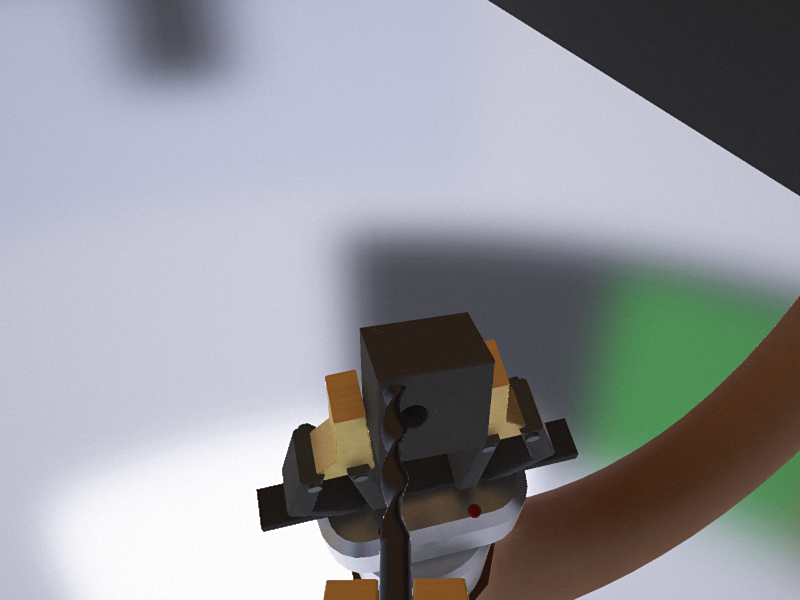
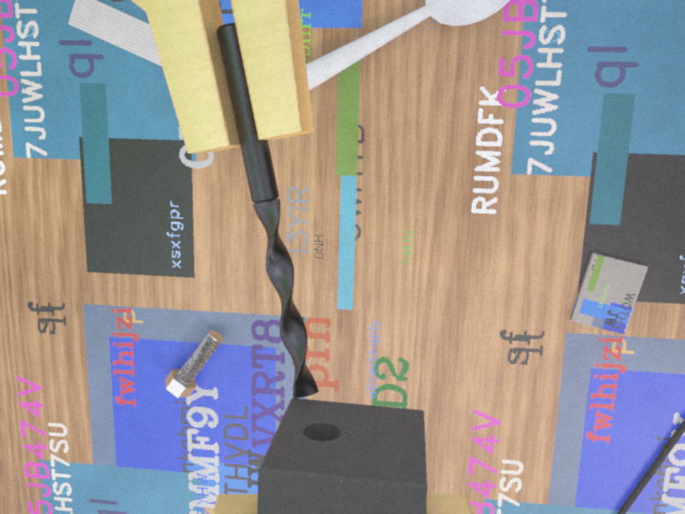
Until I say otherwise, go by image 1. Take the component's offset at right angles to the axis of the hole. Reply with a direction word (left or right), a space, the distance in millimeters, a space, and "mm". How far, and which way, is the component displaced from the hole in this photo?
left 2 mm

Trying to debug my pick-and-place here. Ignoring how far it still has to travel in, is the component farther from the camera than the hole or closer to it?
Closer

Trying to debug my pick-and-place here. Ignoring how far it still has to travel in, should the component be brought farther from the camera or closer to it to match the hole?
Farther

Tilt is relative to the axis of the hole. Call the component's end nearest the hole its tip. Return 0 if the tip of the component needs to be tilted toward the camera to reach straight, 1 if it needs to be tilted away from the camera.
0

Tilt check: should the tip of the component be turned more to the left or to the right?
left
